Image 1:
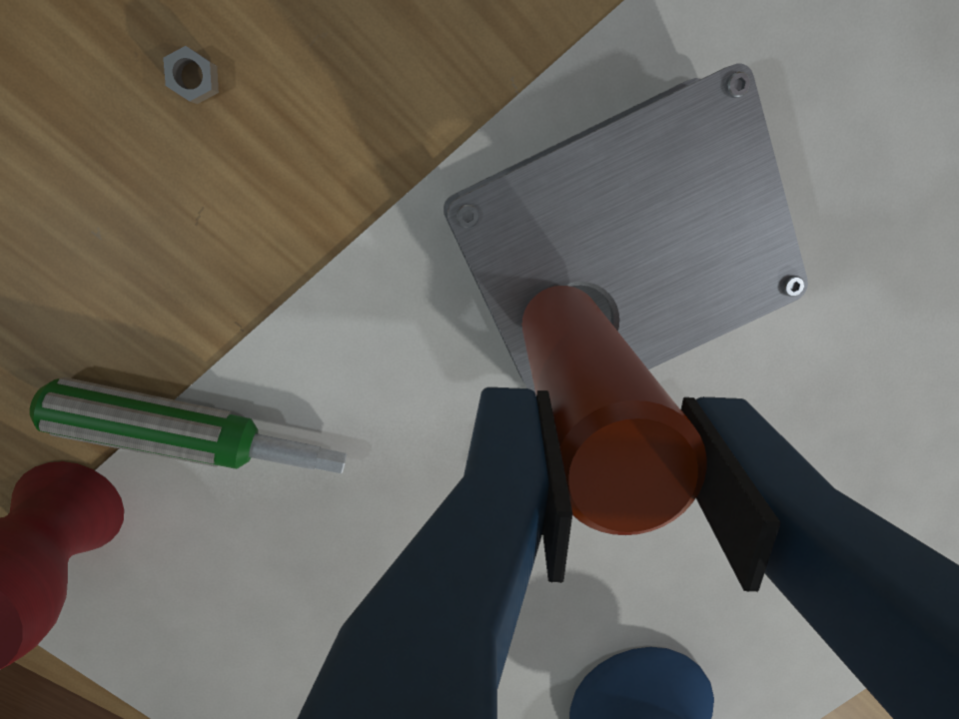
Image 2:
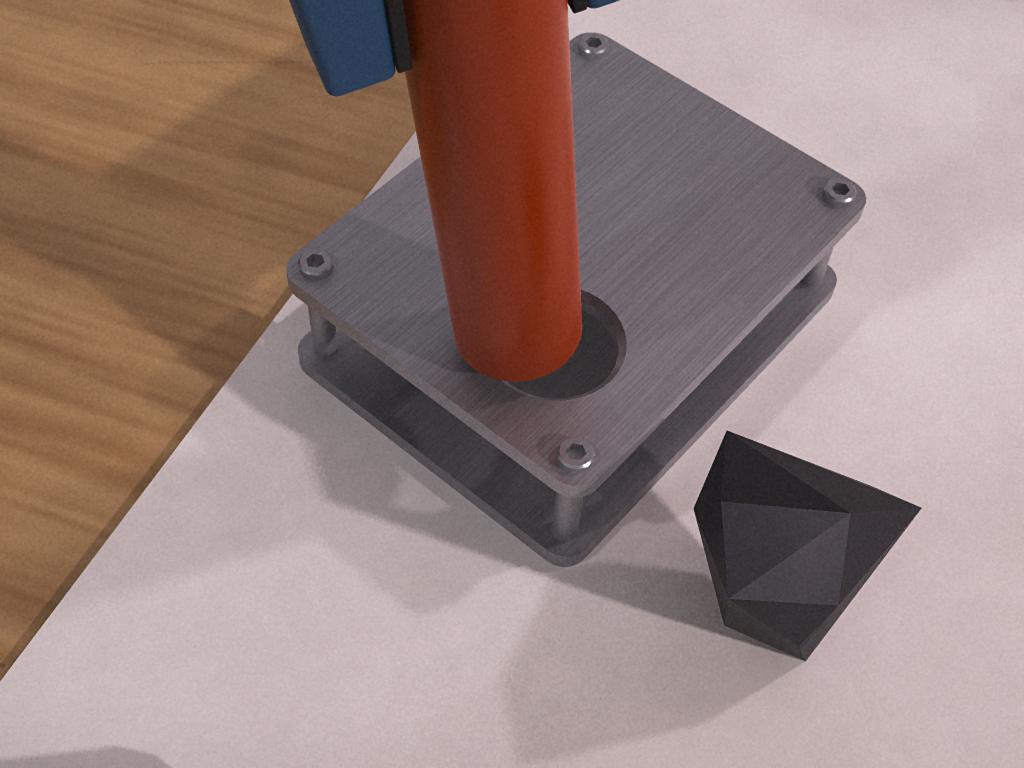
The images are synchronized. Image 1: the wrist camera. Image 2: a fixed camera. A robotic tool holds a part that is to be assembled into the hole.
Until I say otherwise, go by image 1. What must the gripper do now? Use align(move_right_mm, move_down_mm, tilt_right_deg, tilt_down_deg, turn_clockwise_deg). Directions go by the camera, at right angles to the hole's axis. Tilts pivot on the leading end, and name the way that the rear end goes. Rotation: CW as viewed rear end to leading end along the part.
align(6.5, 1.8, 7, 0, 0)
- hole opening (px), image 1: (577, 324)
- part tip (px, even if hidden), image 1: (560, 321)
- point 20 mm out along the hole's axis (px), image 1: (596, 342)
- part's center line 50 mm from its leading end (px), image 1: (586, 378)
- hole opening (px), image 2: (553, 340)
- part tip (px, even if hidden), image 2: (518, 333)
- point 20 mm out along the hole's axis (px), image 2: (561, 270)
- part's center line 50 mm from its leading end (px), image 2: (497, 147)
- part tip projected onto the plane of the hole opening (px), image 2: (517, 344)
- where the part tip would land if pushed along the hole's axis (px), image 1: (557, 319)
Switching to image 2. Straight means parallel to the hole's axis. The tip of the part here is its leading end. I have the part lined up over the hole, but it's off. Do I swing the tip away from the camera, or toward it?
Toward the camera.
